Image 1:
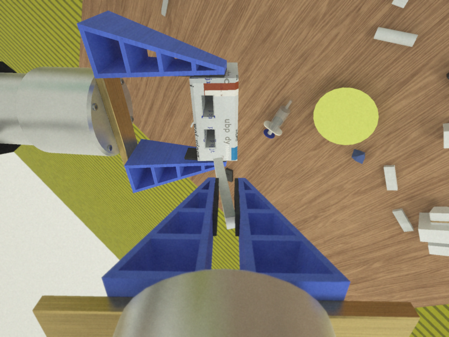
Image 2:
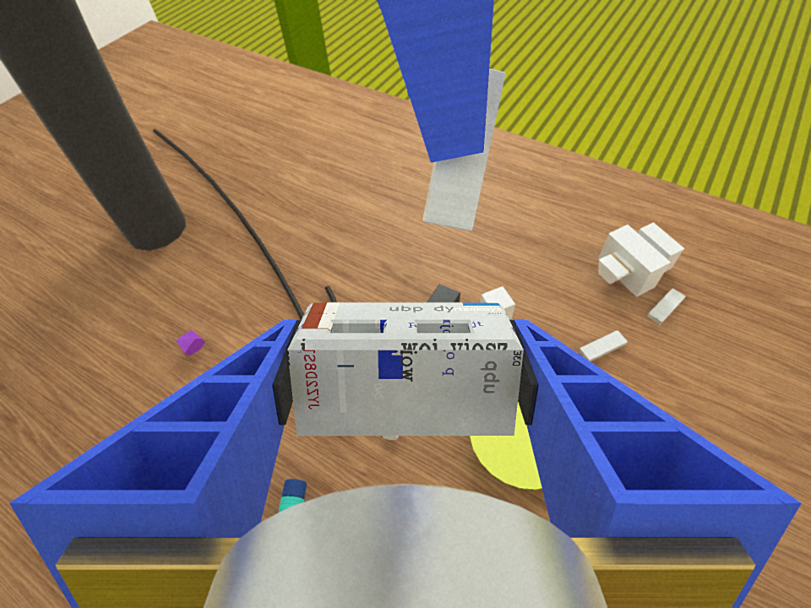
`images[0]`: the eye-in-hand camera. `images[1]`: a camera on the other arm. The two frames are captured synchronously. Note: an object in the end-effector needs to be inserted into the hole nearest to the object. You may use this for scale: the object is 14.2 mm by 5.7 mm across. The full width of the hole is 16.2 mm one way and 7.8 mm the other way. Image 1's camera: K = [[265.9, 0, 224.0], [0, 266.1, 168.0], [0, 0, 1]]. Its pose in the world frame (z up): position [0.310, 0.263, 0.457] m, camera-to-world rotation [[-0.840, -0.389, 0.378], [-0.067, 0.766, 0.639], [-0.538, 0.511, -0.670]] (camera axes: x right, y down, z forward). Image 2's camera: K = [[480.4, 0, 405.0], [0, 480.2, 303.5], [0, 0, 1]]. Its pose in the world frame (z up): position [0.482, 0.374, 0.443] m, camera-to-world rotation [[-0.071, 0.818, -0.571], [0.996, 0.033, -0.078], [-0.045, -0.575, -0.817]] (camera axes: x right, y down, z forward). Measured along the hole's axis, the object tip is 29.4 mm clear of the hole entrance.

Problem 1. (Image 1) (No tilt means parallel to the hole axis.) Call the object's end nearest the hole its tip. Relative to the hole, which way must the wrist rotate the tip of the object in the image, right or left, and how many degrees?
Right, 12 degrees

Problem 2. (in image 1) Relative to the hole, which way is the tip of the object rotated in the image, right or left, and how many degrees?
Left, 12 degrees

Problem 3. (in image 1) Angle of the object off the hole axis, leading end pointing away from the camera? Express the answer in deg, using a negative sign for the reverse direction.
-10

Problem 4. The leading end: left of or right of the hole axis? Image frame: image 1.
Right

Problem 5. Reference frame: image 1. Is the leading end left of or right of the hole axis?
Right

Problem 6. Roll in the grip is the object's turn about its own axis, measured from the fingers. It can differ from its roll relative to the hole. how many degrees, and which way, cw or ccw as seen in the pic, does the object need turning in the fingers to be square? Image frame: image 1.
4° cw

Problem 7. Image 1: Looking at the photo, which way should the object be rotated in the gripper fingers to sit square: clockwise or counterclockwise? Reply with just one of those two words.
clockwise

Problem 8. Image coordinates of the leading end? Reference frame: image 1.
(218,164)

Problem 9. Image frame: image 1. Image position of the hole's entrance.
(209,139)

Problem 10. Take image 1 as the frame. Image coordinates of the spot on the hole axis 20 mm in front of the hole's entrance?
(208,155)

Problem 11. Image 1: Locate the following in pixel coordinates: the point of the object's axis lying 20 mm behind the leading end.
(223,188)

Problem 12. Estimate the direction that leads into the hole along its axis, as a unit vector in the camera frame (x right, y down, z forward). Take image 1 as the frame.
[0.01, -0.64, 0.77]

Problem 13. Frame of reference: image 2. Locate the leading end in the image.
(446,226)

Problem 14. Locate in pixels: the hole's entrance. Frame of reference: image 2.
(443,326)

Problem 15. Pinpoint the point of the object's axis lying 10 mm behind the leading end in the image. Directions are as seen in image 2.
(453,192)

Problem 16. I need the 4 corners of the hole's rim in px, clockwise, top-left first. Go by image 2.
(416,320), (468,320), (471,331), (417,331)

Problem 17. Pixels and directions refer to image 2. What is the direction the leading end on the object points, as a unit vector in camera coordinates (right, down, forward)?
[-0.18, 0.96, 0.20]

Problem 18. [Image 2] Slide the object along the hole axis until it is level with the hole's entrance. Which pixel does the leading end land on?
(443,316)

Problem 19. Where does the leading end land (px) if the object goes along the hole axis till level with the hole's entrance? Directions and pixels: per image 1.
(219,140)
